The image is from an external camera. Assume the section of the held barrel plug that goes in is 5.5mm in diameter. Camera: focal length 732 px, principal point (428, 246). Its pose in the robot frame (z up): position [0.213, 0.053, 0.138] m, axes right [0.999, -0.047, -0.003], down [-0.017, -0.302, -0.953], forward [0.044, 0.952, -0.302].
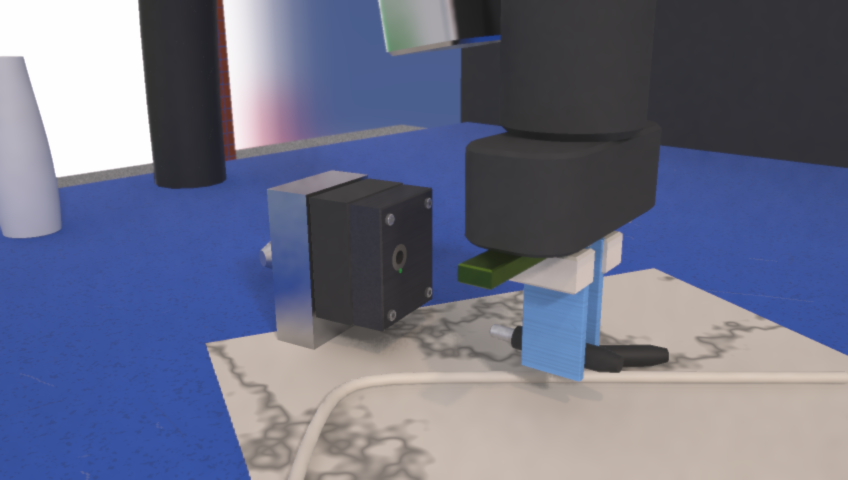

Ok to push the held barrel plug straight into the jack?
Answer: No. Swing the held barrel plug's back end 2 degrees toward the top of the picture and 6 degrees to the far side, pivoting on its tip. Move the held barrel plug 21.1 mm toward the top of the picture and 9.0 mm to the near side. Then guide it straight in.
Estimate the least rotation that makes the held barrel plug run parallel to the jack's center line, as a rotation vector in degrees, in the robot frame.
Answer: [0, 0, 6]
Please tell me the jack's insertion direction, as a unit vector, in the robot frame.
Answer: [-0.84, 0.54, 0.00]
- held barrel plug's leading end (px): (492, 330)
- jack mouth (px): (399, 257)
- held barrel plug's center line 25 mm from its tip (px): (549, 345)
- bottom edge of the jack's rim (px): (398, 264)
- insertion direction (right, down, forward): [-0.87, -0.15, 0.48]
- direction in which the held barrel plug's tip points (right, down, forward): [-0.81, -0.17, 0.56]
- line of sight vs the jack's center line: 59 degrees
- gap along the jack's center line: 42.4 mm
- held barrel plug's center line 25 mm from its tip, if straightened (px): (552, 343)
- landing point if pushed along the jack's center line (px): (399, 309)
